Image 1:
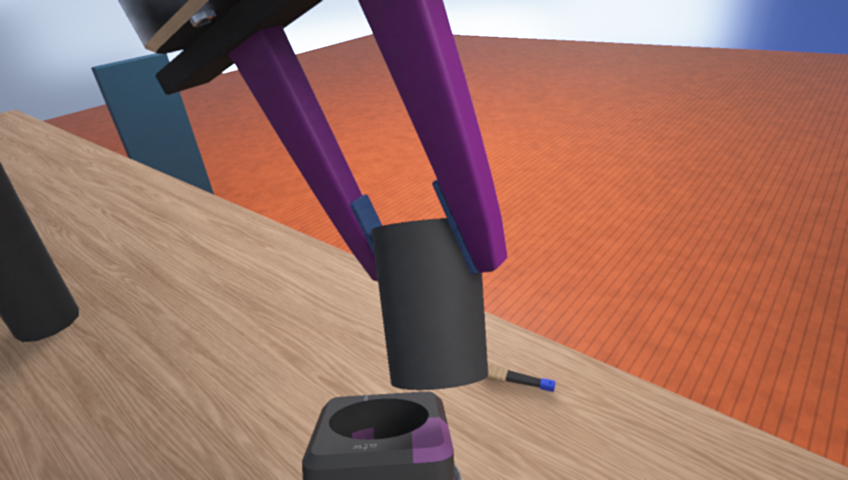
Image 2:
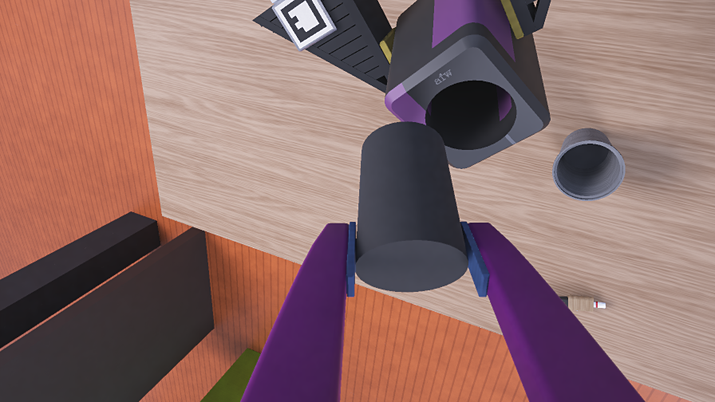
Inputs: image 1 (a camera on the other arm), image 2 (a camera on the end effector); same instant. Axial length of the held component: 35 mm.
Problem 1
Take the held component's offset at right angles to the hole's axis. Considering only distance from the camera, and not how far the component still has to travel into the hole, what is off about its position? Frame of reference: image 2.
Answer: It is too far from the camera

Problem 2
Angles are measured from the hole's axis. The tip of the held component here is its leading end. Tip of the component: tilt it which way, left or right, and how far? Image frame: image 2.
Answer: 7° to the right

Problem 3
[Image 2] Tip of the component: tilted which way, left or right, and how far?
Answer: 7° to the left

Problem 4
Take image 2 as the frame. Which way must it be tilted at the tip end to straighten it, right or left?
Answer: right

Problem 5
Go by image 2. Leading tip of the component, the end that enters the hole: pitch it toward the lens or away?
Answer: Away

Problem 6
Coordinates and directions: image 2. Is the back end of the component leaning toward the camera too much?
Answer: No

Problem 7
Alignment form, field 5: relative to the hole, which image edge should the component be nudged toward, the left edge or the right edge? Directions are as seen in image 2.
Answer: Right edge

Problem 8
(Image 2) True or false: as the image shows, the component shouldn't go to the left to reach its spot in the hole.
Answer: True

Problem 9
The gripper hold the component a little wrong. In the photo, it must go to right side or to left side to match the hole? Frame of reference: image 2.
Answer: Right side
